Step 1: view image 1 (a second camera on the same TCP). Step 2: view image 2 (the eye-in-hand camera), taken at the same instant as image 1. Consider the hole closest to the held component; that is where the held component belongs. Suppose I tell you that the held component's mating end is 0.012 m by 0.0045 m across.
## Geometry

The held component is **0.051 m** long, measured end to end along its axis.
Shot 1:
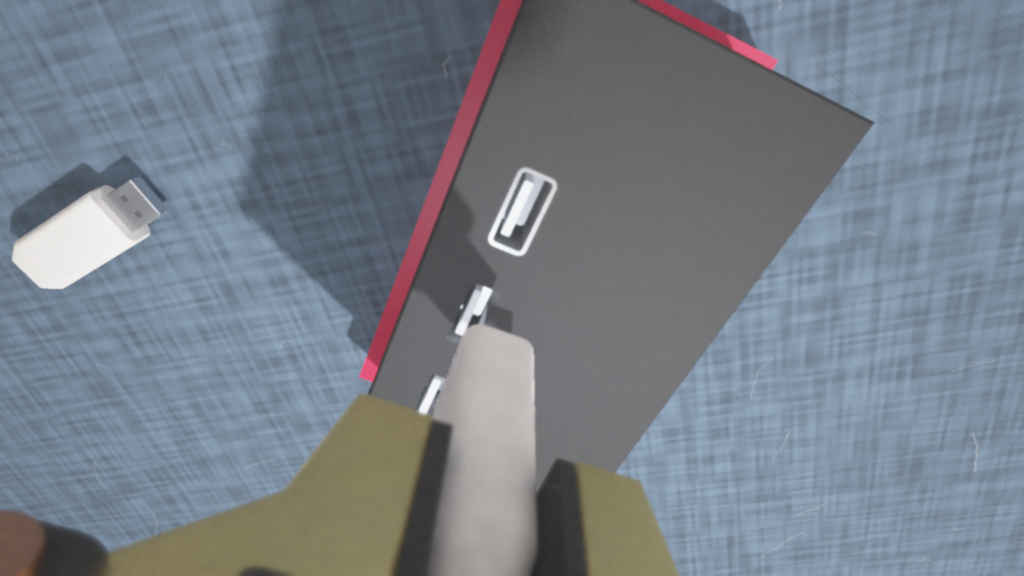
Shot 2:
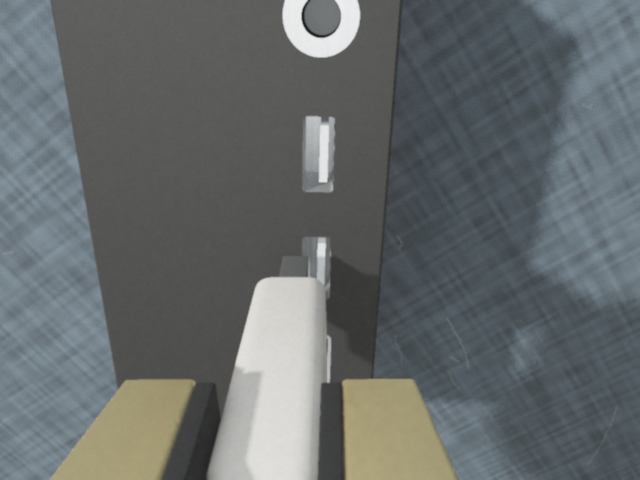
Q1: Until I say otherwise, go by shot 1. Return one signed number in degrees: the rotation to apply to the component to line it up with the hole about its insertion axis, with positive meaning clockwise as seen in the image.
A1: 3
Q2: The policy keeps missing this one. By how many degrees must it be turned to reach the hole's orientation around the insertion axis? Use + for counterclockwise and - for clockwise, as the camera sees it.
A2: -3°
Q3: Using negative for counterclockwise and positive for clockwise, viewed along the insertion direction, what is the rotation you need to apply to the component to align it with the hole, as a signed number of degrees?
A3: +3°
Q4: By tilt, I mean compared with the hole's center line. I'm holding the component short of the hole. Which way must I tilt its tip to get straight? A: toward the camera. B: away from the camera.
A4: A
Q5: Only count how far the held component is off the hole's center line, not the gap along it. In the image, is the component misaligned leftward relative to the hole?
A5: No
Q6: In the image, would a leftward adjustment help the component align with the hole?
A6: Yes
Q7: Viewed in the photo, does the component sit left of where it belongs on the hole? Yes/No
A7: No
